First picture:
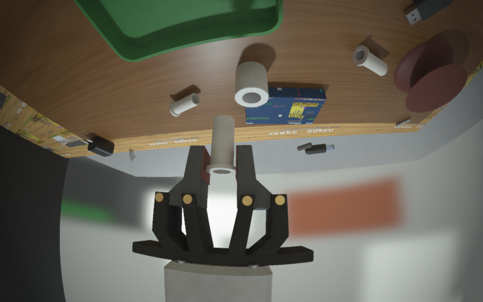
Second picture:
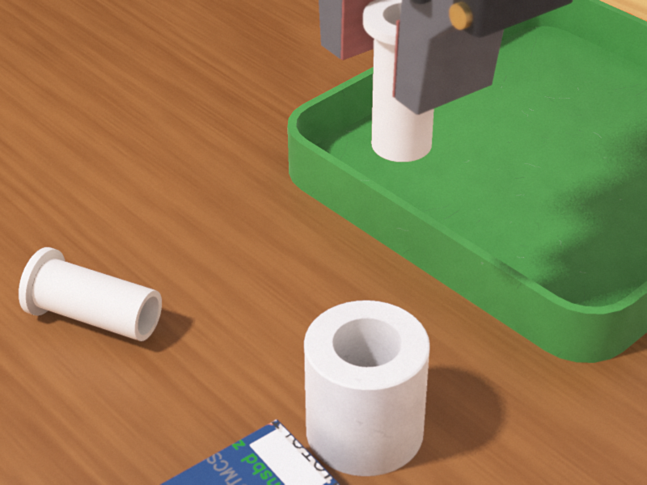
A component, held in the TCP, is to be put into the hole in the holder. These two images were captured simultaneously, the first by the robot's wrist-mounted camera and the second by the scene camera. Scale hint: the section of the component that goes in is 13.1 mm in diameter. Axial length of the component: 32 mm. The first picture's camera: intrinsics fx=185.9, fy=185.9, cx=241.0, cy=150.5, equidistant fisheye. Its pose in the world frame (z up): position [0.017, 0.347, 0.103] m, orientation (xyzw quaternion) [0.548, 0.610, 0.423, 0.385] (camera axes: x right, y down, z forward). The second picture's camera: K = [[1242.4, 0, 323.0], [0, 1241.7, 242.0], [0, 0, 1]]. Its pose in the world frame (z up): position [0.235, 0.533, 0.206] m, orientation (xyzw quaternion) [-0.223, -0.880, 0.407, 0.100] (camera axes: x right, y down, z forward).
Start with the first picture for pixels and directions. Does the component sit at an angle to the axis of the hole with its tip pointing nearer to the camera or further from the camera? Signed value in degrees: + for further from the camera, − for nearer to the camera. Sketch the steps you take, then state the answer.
Tip at (224, 120)
30 mm back along its center line: (221, 168)
If it were straight, that would be at (221, 168)
The difference has a component of 0.0 px nearer to the camera
At about 0.49 px/mm, that's 0.0 / 0.49 = 0.0 mm
Its back end leans asin(0.0 / 30) = 0° that way
Answer: 0

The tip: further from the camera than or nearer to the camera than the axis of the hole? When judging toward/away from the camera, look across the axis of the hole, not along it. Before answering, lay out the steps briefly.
The first picture: tip at (224, 120), hole at (251, 98)
The second picture: tip at (401, 143), hole at (366, 342)
Let g be the gap along the axis, d the offset away from the first picture's camera, and s the offset to the right in the first picture
s ≈ -19.0 mm
In the first picture it looks 13.0 mm out along the axis: 0.8 g + 0.59 d + 0.05 s = 13.0
In the second picture it looks 43.4 mm out along the axis: 0.71 g - 0.41 d - 0.57 s = 43.4
Solving: g = 33.4 mm, d = -21.6 mm
Answer: nearer
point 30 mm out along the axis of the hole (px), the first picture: (252, 131)
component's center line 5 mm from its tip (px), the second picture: (402, 125)
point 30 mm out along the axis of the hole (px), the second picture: (369, 237)
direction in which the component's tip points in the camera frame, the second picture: [0.01, 0.76, 0.65]
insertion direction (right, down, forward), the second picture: [0.01, 0.76, 0.65]
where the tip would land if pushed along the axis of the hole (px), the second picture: (396, 258)
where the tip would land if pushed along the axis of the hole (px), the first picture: (226, 79)

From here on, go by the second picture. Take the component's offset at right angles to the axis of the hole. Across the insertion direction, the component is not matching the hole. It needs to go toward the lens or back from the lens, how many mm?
Toward the lens, 28.2 mm.

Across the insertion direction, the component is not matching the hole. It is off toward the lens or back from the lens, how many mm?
Back from the lens, 28.2 mm.
